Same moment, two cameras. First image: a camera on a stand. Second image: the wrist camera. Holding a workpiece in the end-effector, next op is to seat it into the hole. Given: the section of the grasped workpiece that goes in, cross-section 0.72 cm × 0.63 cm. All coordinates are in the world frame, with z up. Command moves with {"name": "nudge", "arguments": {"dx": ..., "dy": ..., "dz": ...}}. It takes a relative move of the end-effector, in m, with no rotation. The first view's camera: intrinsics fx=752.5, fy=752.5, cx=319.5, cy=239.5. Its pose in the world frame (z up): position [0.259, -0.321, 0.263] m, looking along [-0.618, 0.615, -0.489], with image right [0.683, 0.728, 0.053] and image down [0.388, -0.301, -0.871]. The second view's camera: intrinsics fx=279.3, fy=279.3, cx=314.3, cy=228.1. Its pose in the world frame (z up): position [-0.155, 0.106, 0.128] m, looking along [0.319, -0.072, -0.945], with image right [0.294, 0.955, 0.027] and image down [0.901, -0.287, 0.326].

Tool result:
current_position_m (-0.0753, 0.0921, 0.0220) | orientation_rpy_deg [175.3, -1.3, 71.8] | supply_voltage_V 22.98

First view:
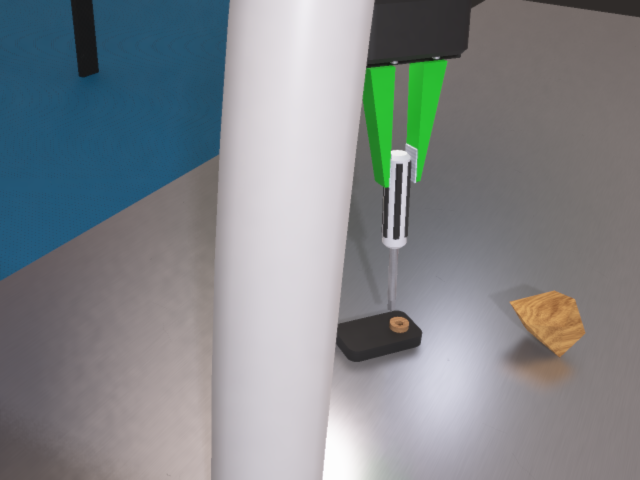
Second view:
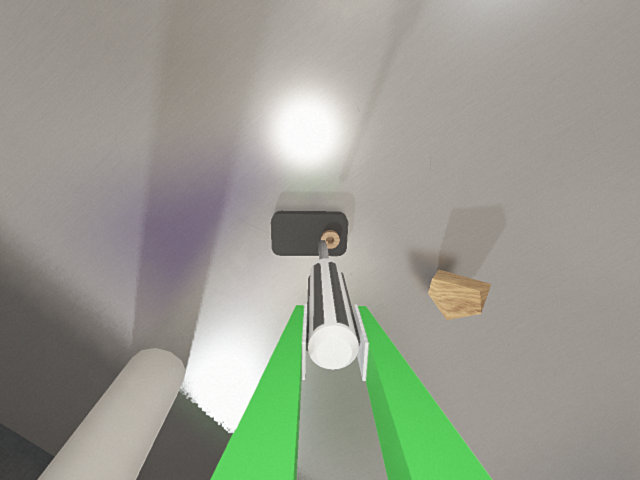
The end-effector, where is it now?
(-0.0753, 0.0921, 0.0220)

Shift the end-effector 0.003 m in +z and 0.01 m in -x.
{"name": "nudge", "arguments": {"dx": -0.0100, "dy": 0.0000, "dz": 0.0030}}
